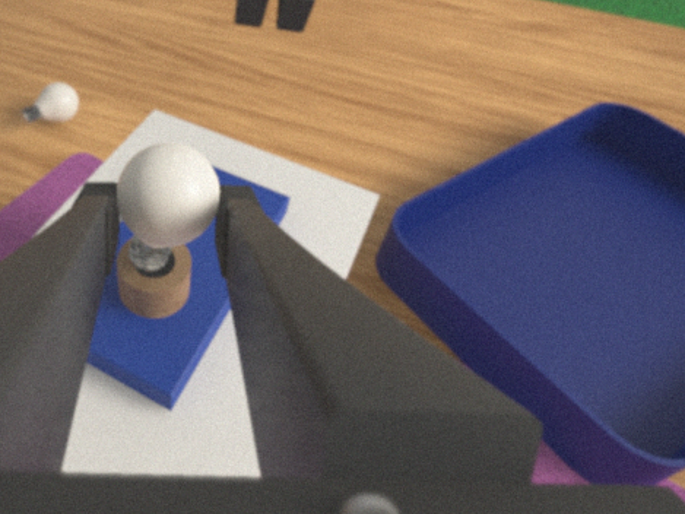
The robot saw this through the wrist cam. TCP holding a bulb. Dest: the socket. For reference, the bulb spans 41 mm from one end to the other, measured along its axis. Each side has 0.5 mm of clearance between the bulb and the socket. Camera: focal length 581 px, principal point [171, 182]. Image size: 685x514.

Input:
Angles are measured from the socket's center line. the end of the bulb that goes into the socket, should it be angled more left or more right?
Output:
right

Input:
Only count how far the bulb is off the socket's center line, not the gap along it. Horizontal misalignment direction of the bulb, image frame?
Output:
left

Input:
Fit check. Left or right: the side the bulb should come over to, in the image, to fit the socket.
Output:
Right

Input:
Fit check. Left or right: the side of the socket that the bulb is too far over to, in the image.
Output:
Left
